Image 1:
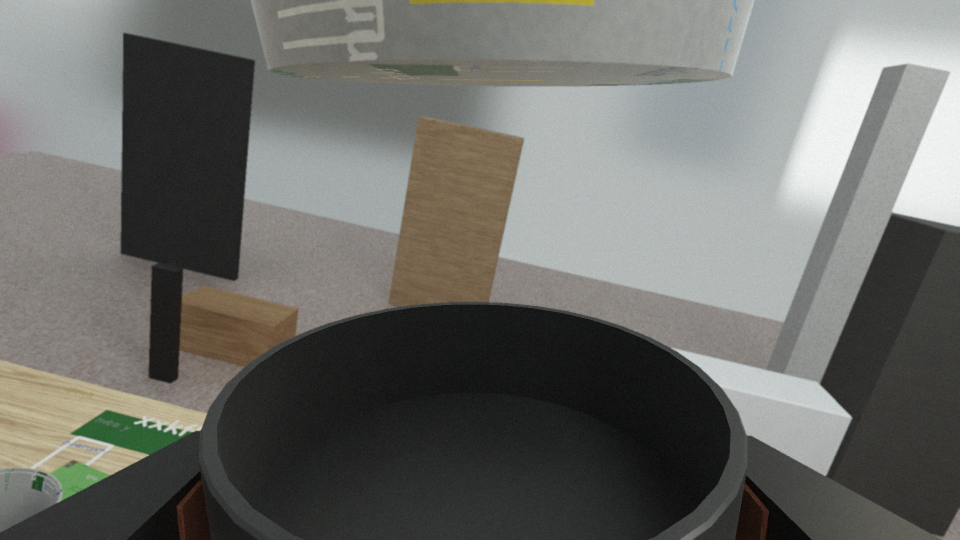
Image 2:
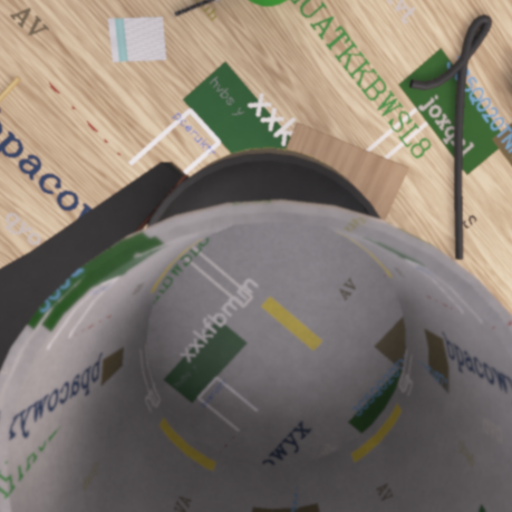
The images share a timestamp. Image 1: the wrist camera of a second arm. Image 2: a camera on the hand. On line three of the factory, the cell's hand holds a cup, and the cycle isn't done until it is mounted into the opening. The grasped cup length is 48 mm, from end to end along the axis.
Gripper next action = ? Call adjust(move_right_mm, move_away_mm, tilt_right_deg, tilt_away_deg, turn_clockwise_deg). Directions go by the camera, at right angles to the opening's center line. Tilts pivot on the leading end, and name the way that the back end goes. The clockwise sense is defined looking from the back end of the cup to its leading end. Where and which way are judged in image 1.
adjust(-2.3, -1.9, 0, 0, 0)
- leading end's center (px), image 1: (497, 77)
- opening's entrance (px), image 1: (475, 384)
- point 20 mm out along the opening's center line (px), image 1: (476, 243)
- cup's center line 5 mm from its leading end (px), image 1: (498, 33)
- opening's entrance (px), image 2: (266, 285)
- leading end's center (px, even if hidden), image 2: (276, 343)
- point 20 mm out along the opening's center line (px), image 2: (264, 310)
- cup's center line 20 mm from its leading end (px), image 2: (275, 388)
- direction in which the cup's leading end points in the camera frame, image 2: [-0.01, -0.16, 0.99]
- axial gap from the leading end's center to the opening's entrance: 40.2 mm
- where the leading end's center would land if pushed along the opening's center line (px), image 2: (277, 286)
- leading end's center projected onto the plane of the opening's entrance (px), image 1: (491, 378)
